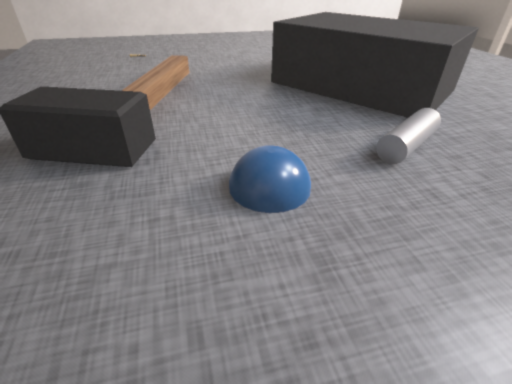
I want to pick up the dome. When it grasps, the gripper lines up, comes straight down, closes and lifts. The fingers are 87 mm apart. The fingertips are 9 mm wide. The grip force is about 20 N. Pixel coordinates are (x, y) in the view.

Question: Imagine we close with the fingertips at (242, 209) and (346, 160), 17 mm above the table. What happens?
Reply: A finger catches its edge, and pushes it aside.
